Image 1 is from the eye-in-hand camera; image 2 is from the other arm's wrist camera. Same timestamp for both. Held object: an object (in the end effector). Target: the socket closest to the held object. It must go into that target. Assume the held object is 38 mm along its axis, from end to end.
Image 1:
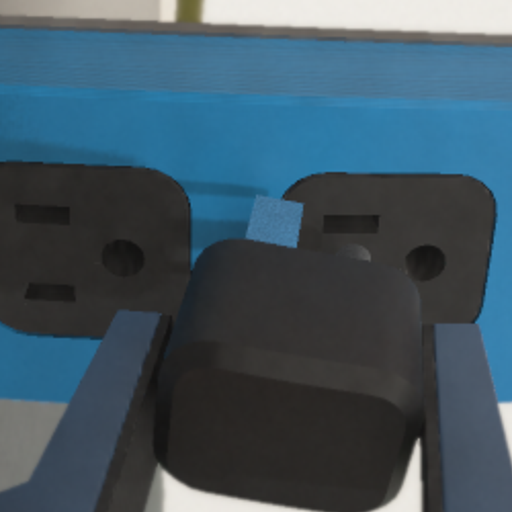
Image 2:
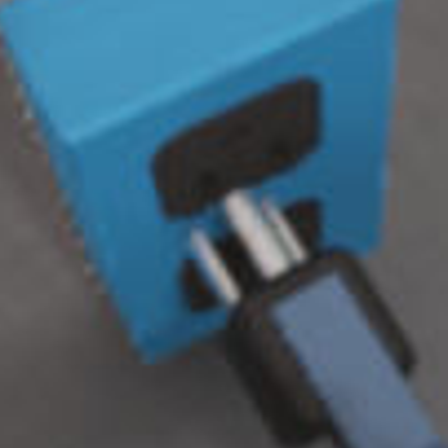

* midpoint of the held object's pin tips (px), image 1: (310, 249)
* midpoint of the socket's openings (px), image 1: (383, 263)
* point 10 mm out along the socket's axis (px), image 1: (394, 302)
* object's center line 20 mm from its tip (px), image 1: (297, 340)
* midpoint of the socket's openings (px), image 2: (239, 153)
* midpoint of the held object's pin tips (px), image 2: (229, 208)
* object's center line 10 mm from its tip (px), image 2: (260, 260)
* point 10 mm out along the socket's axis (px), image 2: (269, 203)
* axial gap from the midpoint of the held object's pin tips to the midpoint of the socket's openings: 3.0 mm
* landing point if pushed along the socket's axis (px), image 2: (221, 193)
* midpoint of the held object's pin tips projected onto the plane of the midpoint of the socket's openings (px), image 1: (308, 238)

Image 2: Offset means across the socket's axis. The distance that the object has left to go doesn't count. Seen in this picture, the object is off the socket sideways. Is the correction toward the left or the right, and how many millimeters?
Toward the right, 5.8 mm

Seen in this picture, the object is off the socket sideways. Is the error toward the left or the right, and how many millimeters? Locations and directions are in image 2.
Toward the left, 5.8 mm

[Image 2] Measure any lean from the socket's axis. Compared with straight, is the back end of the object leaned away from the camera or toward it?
Away from the camera

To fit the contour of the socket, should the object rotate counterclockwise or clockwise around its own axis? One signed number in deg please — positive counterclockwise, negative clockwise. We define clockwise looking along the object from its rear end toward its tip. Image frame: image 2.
+6

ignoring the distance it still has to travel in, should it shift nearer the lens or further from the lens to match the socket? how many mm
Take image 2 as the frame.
nearer the lens, 10.0 mm

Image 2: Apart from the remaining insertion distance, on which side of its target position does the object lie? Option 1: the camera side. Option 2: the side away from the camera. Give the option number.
2

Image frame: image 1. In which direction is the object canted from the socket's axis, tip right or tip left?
right

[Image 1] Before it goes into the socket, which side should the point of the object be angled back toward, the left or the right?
It should be angled back toward the left.
